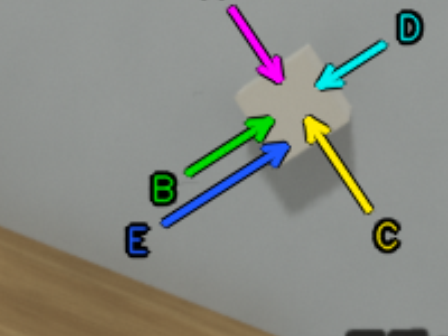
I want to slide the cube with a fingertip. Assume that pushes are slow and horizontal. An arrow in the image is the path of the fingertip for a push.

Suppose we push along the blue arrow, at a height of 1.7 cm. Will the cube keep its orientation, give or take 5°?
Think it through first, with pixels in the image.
The push goes from [165, 223] to [284, 146].
In the image, it goes mostly right.
The center of mass is at [295, 102]. Projected to the push's height, it's at [292, 106].
The push's line passes below the center of mass.
Pushing right, below the center of mass, turns it counterclockwise.
Answer: No.
